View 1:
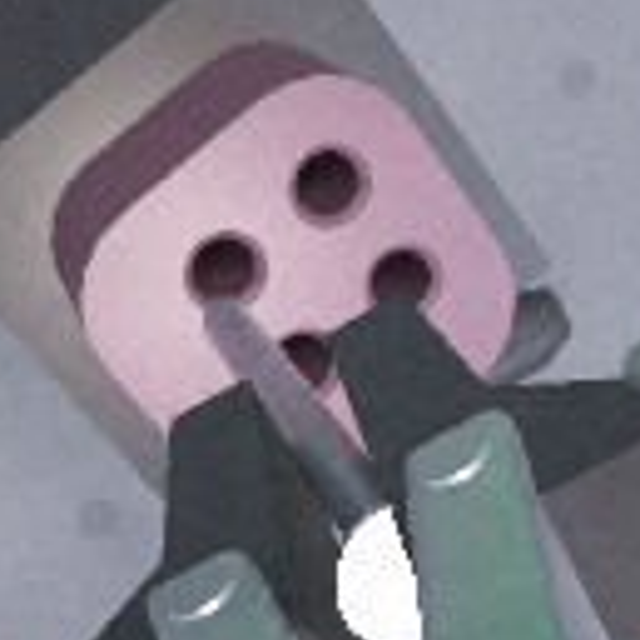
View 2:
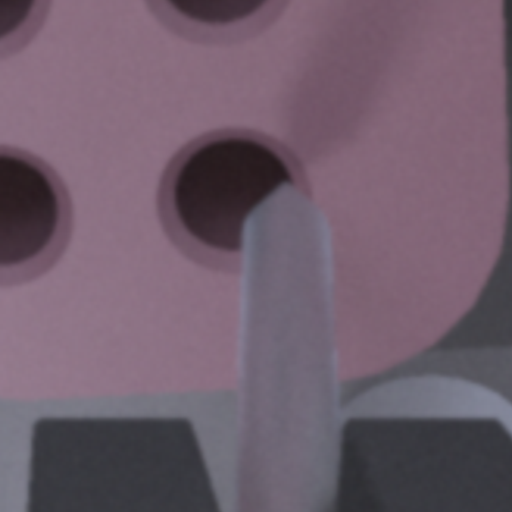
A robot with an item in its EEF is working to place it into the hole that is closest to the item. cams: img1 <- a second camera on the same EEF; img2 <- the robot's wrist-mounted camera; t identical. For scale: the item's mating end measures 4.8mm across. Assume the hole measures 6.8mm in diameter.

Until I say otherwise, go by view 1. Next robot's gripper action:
Shift the item 1.7 mm to the right and 2.6 mm toward the top of the picture. Then push it straight in.
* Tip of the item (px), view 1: [211, 302]
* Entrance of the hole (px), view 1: [226, 272]
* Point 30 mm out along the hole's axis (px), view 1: [311, 376]
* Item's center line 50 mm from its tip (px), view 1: [356, 495]
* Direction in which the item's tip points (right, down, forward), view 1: [-0.12, -0.27, 0.96]
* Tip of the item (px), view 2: [286, 188]
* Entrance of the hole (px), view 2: [233, 201]
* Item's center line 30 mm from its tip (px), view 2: [287, 423]
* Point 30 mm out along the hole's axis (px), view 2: [224, 413]
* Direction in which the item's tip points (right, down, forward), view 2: [0.16, -0.42, 0.90]
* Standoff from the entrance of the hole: 1.1 mm
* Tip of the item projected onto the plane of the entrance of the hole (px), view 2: [286, 182]
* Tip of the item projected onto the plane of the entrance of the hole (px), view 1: [208, 298]
